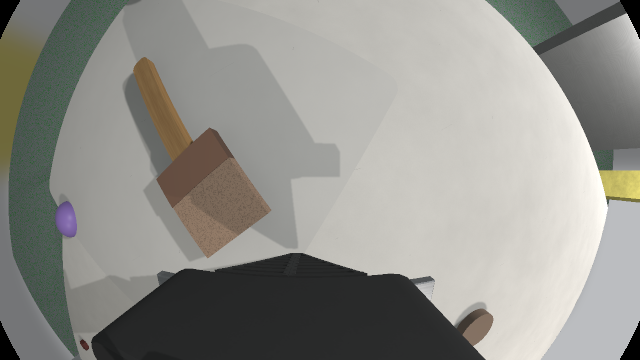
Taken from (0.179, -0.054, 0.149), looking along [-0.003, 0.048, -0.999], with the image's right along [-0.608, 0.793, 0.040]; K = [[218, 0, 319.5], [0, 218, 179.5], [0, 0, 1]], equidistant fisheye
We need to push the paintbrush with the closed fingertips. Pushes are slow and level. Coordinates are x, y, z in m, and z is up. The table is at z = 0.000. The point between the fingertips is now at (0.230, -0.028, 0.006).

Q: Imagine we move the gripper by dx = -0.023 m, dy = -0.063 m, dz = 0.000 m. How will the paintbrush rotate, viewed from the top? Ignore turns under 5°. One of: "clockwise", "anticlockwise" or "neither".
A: anticlockwise
